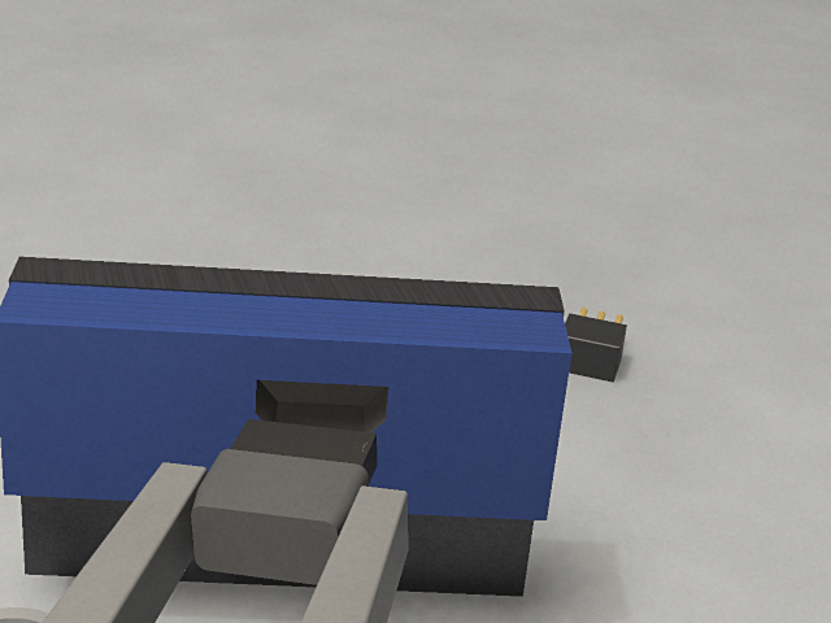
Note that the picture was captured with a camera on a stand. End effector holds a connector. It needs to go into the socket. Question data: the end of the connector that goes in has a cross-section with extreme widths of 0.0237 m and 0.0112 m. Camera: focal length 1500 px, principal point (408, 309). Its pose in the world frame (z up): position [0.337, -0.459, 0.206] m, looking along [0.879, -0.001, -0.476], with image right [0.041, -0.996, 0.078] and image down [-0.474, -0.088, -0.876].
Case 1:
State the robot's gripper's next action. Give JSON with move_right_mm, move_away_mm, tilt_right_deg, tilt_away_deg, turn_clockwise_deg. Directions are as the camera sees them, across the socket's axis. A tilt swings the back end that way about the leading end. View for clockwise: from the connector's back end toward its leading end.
{"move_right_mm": 1.1, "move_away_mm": -0.8, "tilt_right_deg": 14, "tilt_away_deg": 1, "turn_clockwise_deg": 5}
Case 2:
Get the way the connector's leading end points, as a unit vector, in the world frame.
[0.98, -0.18, -0.01]
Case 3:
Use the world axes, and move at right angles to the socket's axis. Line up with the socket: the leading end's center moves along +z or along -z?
+z
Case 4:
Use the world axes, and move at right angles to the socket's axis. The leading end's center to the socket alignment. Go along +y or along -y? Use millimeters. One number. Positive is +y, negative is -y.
-1
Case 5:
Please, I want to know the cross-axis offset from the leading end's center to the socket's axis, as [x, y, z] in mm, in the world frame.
[0.1, -1.1, 0.8]
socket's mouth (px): (321, 410)
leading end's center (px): (313, 452)
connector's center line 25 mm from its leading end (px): (272, 531)
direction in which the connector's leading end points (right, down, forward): [0.22, -0.44, 0.87]
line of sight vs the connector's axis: 36°
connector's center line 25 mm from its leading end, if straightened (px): (308, 537)
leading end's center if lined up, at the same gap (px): (319, 448)
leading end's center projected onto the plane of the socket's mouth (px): (315, 413)
